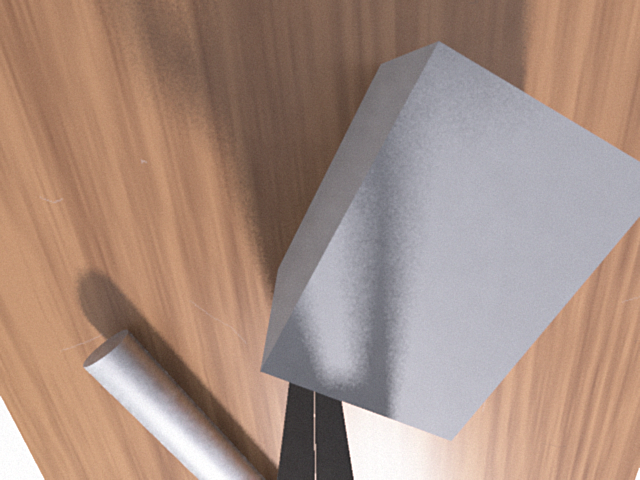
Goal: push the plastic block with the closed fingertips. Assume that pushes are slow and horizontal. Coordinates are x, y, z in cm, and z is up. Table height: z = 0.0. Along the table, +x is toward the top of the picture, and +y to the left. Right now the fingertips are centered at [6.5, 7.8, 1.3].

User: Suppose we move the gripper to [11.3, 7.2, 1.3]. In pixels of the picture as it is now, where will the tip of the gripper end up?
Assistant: [331, 271]

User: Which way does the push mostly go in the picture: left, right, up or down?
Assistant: up

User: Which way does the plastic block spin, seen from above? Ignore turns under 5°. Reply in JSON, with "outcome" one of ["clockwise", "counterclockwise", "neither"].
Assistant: {"outcome": "clockwise"}

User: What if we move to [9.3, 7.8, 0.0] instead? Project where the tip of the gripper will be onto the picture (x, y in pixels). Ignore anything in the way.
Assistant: [313, 303]
